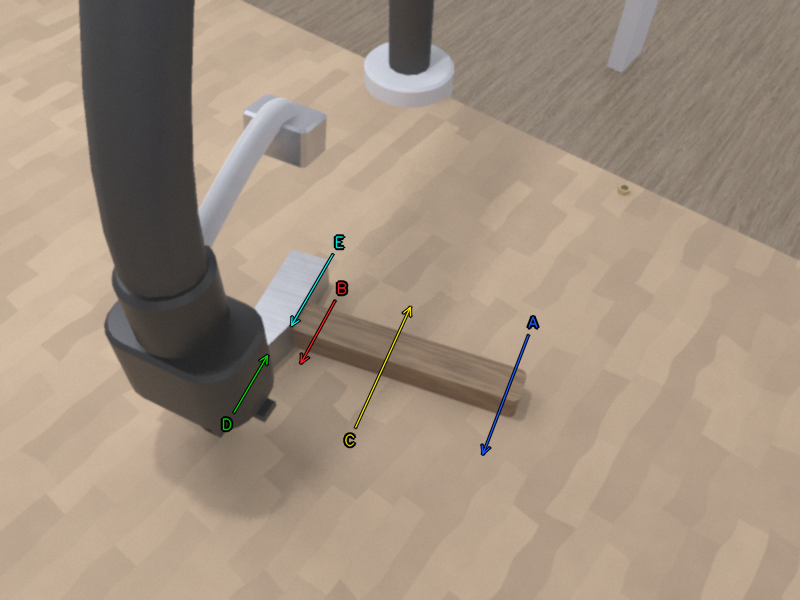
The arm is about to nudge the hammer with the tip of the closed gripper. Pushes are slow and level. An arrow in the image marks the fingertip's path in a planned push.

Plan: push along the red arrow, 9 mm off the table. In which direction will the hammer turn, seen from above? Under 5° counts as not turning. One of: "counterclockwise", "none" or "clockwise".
clockwise
